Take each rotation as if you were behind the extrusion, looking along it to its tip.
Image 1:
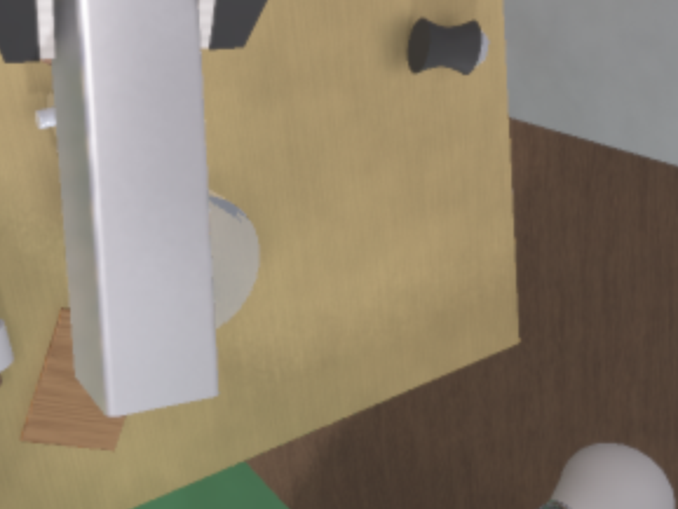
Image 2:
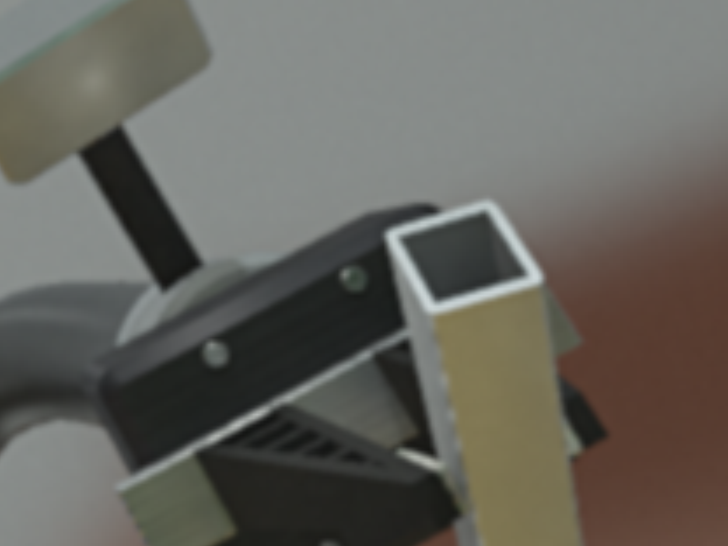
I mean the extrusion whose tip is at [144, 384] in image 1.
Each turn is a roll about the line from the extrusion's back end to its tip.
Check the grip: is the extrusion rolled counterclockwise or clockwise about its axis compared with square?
counterclockwise
